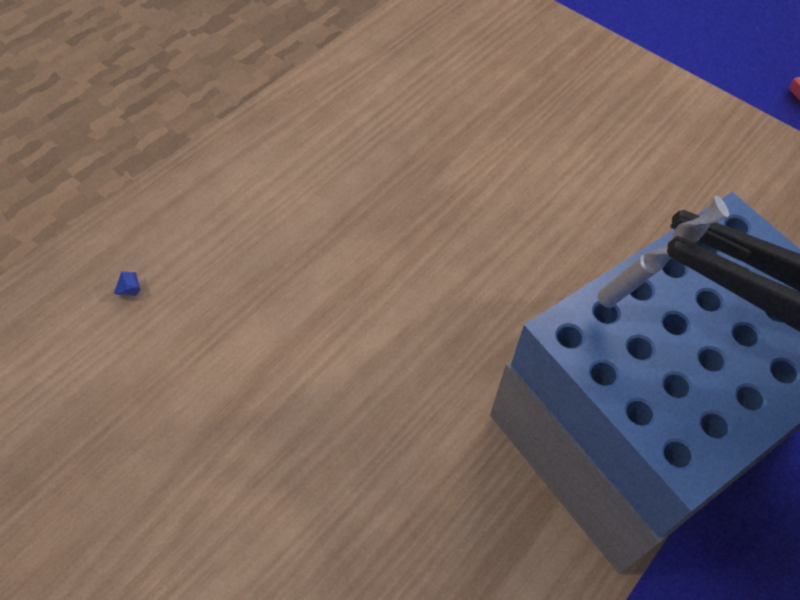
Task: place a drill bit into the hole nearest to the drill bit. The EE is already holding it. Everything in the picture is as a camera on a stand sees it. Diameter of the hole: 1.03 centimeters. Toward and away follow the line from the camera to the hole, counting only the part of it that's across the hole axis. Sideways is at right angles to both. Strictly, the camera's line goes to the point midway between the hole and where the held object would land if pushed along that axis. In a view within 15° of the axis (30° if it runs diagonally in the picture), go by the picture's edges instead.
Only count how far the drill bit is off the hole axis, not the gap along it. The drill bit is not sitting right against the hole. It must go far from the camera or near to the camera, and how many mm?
Far from the camera, by 2 mm.
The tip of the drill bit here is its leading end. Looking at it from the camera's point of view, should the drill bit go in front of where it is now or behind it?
behind
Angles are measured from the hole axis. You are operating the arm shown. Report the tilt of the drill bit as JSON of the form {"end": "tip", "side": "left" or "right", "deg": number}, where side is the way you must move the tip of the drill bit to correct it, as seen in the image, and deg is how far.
{"end": "tip", "side": "right", "deg": 16}
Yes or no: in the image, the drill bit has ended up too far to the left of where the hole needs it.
Yes
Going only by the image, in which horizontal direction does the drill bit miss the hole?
Leftward
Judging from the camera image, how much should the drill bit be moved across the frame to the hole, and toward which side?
3 mm toward the right
